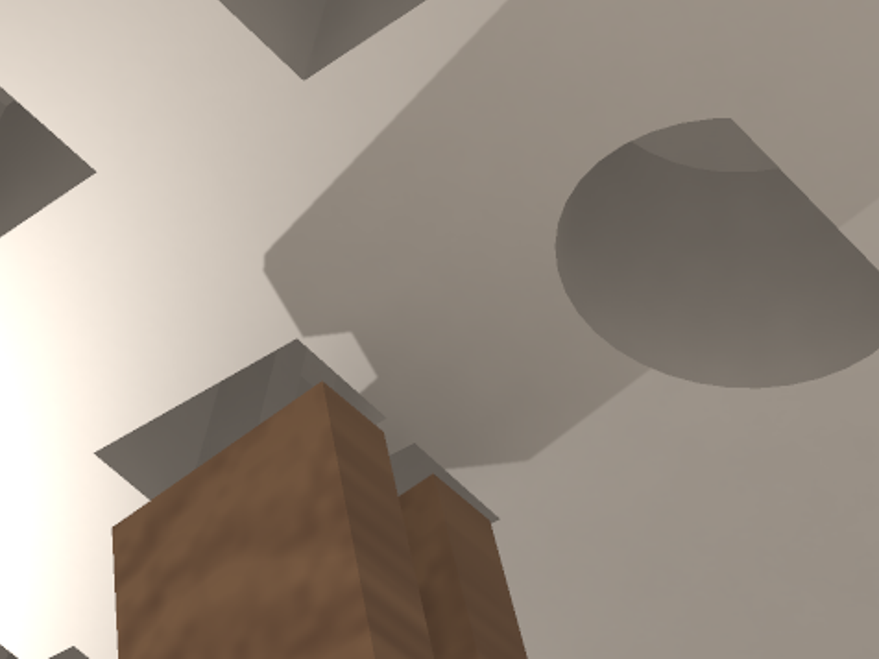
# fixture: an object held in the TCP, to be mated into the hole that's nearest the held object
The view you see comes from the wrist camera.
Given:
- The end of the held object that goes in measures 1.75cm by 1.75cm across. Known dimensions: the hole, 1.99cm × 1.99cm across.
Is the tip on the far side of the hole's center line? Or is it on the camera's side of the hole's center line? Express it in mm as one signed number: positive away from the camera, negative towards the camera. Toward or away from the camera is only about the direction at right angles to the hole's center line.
-3.4
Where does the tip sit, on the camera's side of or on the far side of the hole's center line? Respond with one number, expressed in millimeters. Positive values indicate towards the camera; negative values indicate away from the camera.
3.4
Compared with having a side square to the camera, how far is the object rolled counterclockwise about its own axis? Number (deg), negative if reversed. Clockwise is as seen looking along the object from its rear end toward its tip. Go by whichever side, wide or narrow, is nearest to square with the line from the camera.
33.1
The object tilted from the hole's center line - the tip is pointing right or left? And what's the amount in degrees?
left, 16.3°
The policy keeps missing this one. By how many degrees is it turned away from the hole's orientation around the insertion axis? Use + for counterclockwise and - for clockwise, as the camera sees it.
-4.2°
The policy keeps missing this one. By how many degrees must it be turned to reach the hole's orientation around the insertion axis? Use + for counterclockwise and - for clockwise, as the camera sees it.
4.2°
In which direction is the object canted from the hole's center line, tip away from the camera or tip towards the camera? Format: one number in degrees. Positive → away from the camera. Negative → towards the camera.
5.9
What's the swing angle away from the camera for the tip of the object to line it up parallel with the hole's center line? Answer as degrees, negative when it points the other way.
-5.9
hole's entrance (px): (293, 485)
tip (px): (302, 517)
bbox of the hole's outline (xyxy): [96, 351, 496, 606]
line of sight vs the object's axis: 47.7°
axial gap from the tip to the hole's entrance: 5.2 mm
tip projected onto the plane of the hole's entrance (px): (315, 456)
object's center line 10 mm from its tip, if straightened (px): (273, 648)
